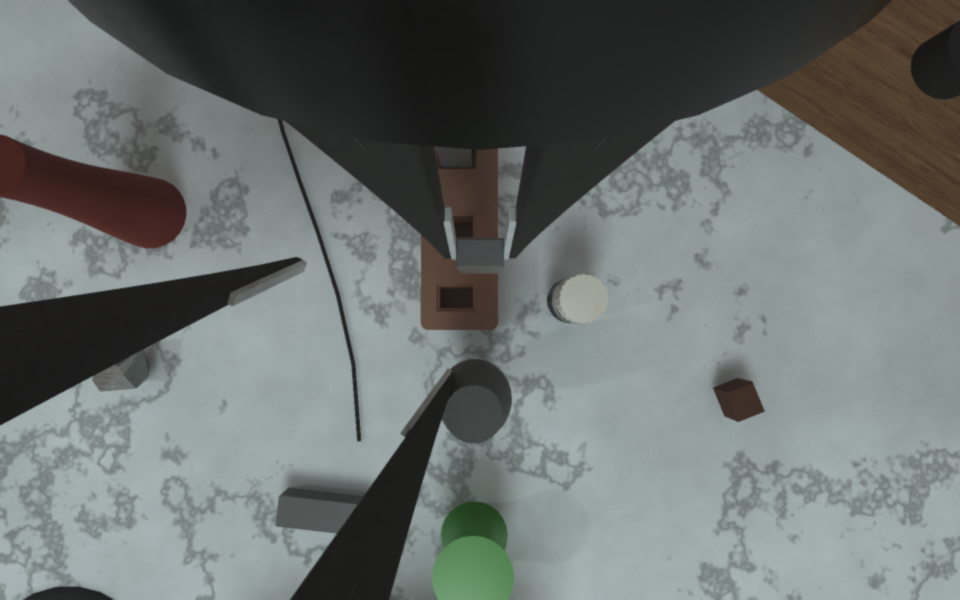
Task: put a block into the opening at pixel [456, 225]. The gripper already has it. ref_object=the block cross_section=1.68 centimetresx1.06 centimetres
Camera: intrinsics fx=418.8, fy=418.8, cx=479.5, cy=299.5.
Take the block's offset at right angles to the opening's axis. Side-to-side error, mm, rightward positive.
12.4 mm
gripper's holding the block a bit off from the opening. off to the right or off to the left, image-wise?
to the right
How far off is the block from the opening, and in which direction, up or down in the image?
23.0 mm down
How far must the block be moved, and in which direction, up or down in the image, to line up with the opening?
23.0 mm up
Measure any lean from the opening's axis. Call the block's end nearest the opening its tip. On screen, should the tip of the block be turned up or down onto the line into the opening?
down
